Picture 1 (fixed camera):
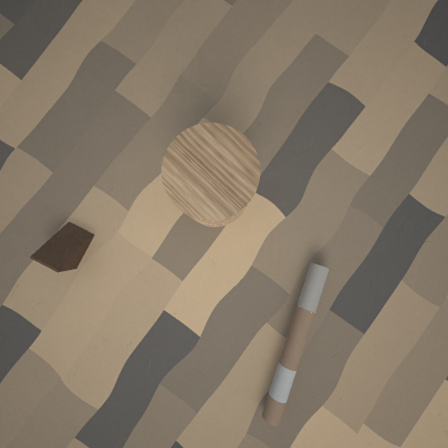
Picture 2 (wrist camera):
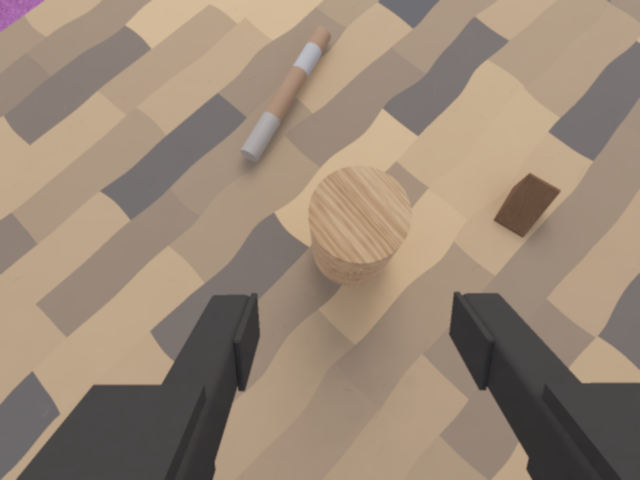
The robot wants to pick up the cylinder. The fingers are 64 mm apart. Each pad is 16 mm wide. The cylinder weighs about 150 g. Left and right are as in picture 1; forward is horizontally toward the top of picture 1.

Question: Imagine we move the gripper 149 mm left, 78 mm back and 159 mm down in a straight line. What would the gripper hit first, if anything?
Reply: Nothing
